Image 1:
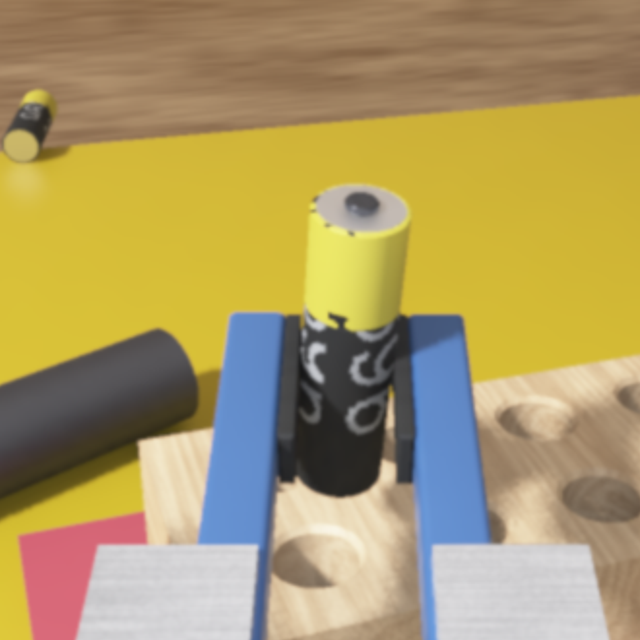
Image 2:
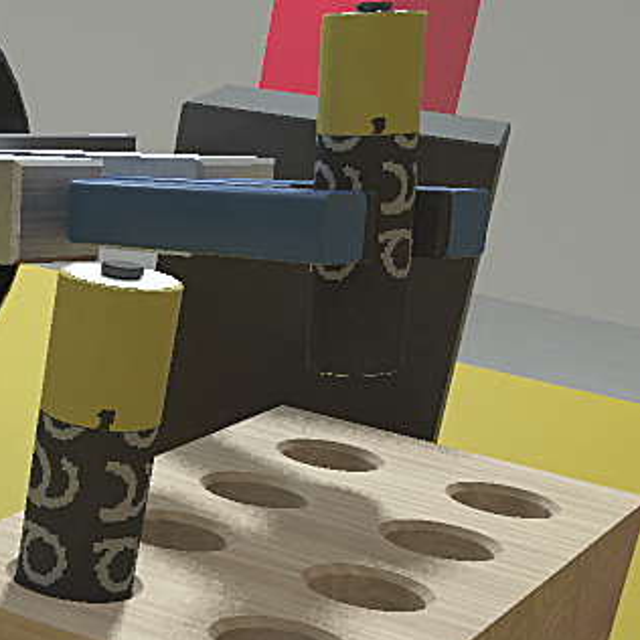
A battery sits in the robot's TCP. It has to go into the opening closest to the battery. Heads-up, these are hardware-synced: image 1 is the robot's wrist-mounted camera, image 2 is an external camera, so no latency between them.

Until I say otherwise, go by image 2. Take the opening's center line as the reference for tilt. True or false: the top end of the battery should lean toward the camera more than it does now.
True

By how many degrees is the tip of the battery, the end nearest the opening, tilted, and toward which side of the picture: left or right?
9° to the right

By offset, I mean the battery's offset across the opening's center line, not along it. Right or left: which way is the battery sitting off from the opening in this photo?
right

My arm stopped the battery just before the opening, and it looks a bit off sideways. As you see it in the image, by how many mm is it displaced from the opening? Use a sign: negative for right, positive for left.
-0.9 mm

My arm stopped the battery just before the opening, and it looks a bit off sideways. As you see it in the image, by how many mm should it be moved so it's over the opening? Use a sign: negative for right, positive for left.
+0.9 mm

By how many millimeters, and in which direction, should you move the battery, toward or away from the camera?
5.1 mm away from the camera

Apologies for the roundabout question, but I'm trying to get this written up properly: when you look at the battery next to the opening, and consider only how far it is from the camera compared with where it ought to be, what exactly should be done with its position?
Move it farther from the camera
